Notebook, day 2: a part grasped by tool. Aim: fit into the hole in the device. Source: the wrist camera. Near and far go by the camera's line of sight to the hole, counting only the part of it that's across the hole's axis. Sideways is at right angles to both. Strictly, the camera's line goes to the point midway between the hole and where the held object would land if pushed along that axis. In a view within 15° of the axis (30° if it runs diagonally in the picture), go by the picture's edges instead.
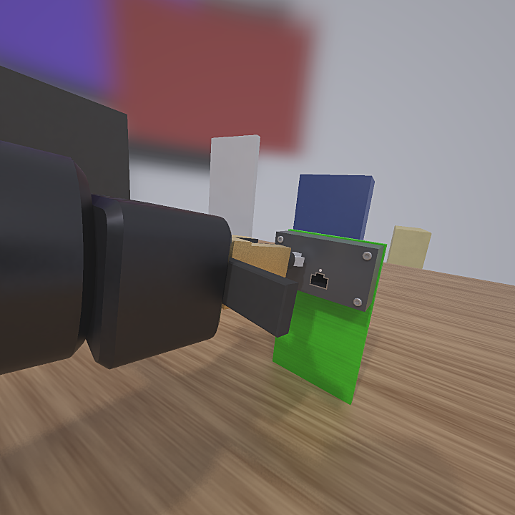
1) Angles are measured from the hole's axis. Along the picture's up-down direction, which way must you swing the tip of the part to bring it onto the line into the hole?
Upward
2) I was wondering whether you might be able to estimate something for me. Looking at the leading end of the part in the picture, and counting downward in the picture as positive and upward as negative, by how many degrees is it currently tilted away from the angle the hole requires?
+12°
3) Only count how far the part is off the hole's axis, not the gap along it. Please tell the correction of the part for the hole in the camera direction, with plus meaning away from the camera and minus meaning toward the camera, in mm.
-6.6 mm
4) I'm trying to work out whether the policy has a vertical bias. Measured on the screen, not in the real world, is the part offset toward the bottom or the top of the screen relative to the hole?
Top
